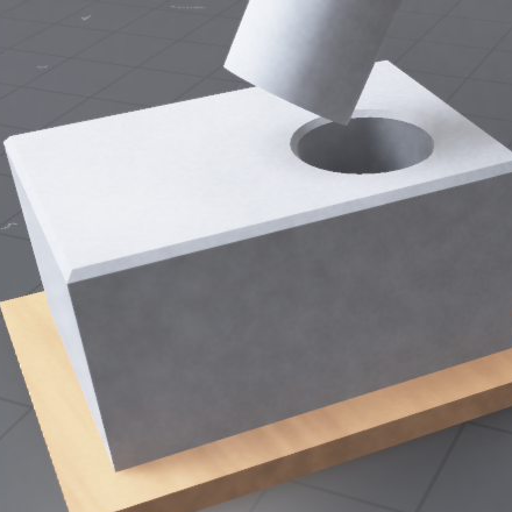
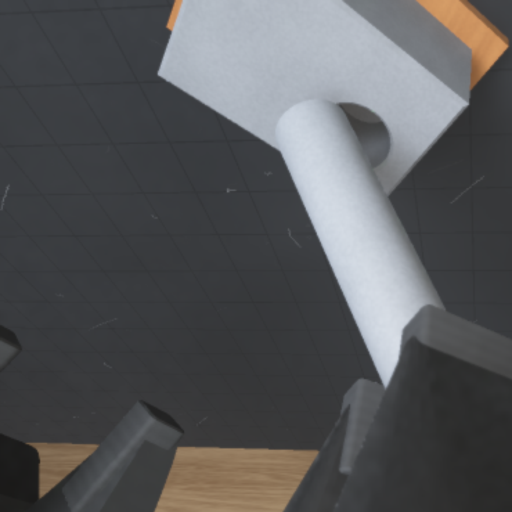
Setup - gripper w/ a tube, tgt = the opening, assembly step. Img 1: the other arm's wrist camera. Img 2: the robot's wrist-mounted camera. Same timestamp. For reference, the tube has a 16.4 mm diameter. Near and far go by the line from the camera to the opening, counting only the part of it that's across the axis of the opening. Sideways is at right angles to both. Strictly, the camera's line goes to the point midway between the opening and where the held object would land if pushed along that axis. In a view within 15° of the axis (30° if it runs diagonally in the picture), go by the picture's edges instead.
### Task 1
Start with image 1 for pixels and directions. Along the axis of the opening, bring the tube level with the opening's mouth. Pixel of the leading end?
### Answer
[291, 152]
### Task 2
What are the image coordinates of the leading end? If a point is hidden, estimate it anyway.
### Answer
[286, 95]
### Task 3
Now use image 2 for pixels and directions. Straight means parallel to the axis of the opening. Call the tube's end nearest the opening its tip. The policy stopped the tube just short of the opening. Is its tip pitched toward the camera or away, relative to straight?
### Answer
Its tip is pitched toward the camera.
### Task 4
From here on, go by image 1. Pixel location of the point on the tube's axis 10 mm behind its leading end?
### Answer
[320, 15]
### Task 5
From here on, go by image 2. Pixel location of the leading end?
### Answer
[312, 130]
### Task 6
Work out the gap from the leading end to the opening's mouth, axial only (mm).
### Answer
7.4 mm
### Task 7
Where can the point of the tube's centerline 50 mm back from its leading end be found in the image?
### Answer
[401, 317]
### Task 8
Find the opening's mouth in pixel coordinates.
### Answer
[353, 141]
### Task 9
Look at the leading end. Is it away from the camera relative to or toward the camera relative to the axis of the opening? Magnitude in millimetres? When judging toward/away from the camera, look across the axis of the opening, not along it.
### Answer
toward, 3.2 mm
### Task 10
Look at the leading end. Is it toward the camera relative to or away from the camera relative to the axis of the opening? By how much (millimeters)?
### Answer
toward, 3.2 mm
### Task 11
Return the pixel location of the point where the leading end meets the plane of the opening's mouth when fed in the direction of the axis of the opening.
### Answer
[318, 112]
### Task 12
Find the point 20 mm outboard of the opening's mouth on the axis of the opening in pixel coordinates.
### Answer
[338, 192]
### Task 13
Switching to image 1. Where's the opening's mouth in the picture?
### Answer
[365, 139]
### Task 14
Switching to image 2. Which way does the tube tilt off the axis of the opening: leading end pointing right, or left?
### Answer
left
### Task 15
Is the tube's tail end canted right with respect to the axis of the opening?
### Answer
yes
